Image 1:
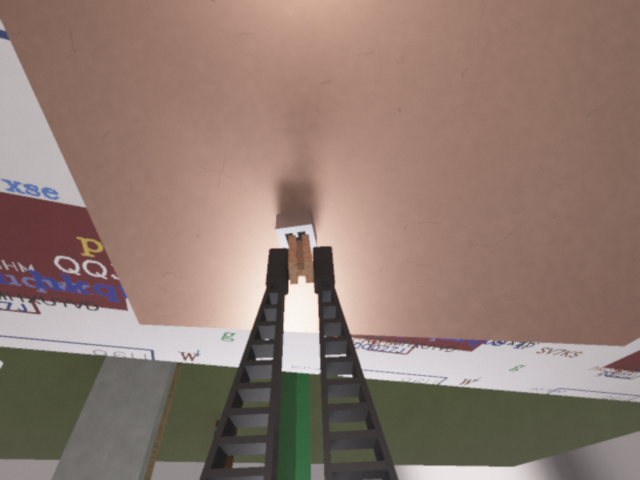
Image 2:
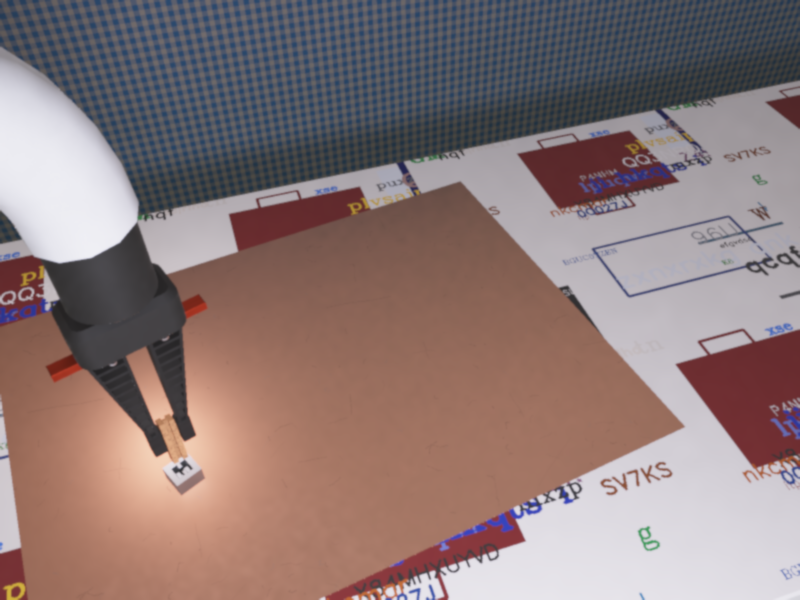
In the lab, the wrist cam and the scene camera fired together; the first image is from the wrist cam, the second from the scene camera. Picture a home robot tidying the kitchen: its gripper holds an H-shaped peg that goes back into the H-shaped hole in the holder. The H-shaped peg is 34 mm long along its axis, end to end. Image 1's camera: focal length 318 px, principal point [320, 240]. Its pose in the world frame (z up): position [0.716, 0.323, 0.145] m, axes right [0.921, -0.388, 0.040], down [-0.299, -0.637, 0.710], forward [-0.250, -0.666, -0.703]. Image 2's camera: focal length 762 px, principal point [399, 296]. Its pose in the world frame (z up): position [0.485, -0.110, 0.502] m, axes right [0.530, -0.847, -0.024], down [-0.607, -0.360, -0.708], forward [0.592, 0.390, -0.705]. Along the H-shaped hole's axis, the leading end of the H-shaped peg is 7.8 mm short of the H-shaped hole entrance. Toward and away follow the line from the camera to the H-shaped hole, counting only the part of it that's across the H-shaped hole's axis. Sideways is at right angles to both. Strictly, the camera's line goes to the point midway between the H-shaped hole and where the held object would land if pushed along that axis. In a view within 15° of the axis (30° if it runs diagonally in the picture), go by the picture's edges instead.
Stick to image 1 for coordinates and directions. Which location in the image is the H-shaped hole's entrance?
[296, 239]
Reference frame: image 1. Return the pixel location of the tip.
[299, 244]
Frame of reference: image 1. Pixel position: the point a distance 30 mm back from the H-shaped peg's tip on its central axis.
[301, 269]
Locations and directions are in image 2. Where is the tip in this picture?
[179, 457]
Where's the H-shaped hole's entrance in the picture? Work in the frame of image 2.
[181, 468]
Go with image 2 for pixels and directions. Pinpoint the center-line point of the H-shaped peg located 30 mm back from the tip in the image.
[166, 424]
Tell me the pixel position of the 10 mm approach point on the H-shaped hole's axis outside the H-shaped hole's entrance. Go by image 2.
[178, 461]
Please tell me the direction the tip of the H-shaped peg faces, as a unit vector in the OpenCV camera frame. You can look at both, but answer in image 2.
[0.20, 0.89, 0.41]
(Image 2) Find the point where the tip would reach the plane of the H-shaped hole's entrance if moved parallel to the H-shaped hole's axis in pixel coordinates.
[181, 463]
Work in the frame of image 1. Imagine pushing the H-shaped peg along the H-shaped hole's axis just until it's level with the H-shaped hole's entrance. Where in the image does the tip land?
[299, 234]
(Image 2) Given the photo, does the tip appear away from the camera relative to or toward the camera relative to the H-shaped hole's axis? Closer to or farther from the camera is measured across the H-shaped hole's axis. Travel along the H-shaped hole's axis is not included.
Away
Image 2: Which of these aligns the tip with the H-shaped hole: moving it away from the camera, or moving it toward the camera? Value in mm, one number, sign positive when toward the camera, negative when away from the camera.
4.6
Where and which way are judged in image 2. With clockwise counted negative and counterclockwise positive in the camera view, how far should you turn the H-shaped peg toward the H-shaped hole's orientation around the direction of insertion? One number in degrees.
+7.5°
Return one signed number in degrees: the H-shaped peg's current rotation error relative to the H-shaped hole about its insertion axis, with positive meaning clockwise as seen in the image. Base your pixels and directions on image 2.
7.5
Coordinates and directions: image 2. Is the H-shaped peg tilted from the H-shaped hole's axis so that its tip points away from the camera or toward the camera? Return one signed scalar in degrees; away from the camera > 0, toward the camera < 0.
-22.6
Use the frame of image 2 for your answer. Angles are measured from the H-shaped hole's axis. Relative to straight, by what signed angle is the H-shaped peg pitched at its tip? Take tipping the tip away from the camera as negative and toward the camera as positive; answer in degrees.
+22.6°
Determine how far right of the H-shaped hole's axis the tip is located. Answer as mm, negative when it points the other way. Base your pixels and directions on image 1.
1.5
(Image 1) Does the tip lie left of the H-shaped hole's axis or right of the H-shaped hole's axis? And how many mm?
Right, 1.5 mm
